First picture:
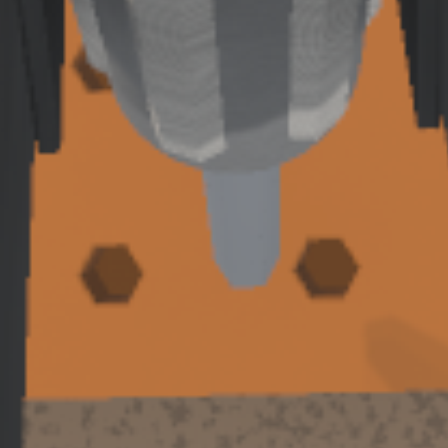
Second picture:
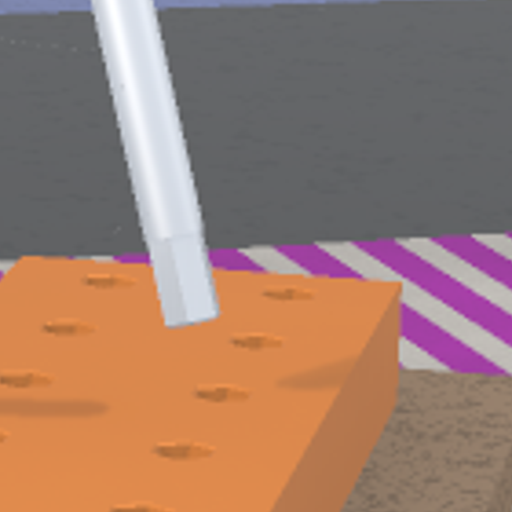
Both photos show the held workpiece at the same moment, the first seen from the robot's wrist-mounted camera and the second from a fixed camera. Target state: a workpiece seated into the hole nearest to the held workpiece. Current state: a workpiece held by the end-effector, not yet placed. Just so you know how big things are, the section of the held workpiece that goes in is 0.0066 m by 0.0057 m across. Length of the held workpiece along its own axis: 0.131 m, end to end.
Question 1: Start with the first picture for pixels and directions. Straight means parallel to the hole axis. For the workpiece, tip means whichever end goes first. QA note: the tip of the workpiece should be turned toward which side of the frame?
Right
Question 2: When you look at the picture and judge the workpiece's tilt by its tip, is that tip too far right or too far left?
The tip is too far left.
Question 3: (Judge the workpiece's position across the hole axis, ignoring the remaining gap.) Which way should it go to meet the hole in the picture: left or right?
Right
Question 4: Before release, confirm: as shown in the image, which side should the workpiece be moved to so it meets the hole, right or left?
Right
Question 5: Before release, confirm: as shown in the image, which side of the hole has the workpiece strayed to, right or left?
Left
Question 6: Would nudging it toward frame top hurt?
Yes
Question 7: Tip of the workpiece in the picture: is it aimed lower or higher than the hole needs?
lower
